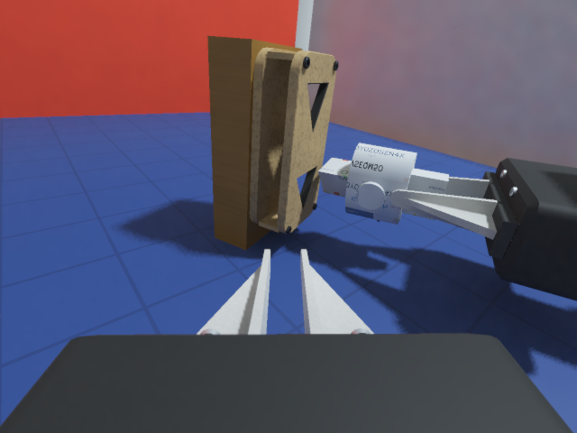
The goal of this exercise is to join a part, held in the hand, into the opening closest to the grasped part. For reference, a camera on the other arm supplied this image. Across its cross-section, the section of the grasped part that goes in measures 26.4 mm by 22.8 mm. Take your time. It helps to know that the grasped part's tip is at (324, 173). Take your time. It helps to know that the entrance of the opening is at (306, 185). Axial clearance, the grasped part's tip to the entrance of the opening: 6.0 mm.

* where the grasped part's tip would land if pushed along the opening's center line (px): (316, 171)
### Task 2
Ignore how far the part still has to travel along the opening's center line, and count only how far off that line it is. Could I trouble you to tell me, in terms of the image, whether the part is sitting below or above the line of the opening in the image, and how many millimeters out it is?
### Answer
Above, 11.0 mm
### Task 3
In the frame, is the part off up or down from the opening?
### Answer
up
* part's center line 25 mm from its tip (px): (358, 180)
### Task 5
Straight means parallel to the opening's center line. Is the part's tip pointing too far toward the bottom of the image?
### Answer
Yes
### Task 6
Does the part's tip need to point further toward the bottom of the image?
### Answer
No
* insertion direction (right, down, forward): [-0.88, -0.29, 0.38]
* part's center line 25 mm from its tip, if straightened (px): (357, 182)
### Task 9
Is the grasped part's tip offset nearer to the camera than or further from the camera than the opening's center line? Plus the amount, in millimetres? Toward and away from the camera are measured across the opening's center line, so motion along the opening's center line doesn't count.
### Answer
further, 14.0 mm
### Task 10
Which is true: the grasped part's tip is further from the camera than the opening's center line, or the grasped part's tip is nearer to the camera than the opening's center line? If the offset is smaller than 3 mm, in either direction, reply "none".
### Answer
further
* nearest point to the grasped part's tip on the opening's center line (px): (314, 187)
